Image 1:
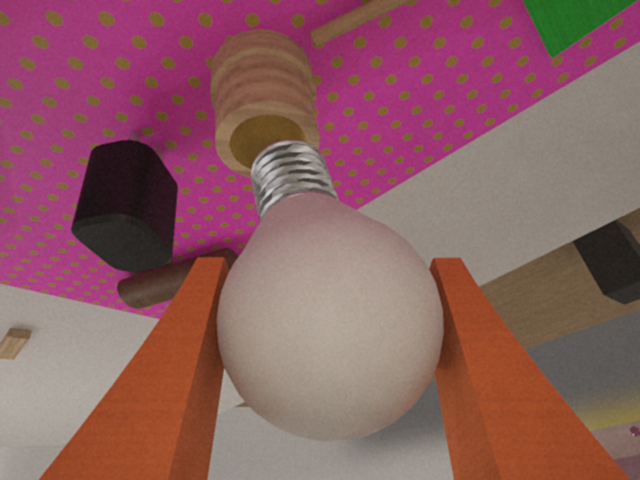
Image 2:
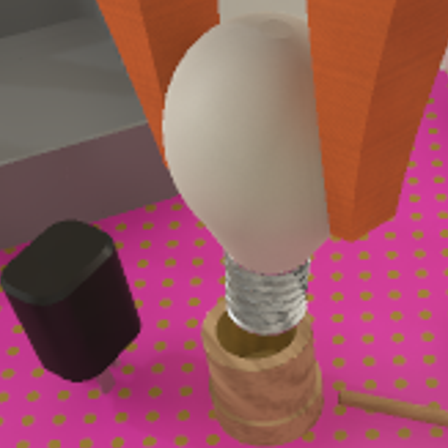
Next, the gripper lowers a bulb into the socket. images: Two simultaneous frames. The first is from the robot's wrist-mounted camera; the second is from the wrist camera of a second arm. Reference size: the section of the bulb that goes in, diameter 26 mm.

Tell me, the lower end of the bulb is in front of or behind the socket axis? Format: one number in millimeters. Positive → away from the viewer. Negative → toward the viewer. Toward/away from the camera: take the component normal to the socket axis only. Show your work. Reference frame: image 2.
Image 2: leading end at (265, 307), socket at (256, 328)
Image 1: leading end at (287, 168), socket at (268, 145)
Let g be the gap along the axis, d the offset away from image 2's camera, and s the offset to the right in image 2
s ≈ 4.0 mm
In image 2 it looks 5.8 mm out along the axis: 0.7 g + 0.71 d - 0.01 s = 5.8
In image 1 it looks 8.1 mm out along the axis: 0.68 g - 0.46 d - 0.57 s = 8.1
Solving: g = 12.5 mm, d = -4.1 mm
Final answer: -4.1
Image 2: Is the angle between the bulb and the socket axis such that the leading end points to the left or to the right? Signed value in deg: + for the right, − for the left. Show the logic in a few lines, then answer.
Leading end at (265, 307)
50 mm back along its center line: (271, 168)
If it were straight, that would be at (244, 168)
The difference has a component of 26.0 px to the right
At about 3.77 px/mm, that's 26.0 / 3.77 = 6.9 mm
Its rear end leans asin(6.9 / 50) = 8° that way, so its leading end points to the left
Final answer: -8
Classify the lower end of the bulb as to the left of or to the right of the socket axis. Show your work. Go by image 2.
Leading end at (265, 307), socket at (256, 328)
Gap along the axis ≈ 12.4 mm
Pushed straight in, it lands at (269, 335)
Its miss has a component of 12.1 px to the right
Scale that way ≈ 3.0 px/mm
Offset = 12.1 / 3.0 = 4.0 mm
Final answer: Right
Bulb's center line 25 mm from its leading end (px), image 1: (302, 222)
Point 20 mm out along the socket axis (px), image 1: (272, 187)
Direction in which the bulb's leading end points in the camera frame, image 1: [-0.23, -0.76, 0.61]
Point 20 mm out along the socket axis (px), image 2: (248, 282)
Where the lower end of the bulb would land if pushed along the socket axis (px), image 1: (284, 143)
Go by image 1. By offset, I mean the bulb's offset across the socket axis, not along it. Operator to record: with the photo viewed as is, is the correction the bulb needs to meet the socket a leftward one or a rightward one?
Leftward
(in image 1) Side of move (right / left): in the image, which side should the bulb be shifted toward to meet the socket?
Left
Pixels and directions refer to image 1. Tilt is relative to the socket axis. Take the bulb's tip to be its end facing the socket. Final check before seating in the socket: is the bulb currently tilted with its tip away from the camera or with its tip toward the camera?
It is tilted with its tip 6° away from the camera.
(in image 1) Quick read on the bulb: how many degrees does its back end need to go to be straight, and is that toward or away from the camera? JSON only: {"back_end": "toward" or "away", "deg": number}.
{"back_end": "away", "deg": 6}
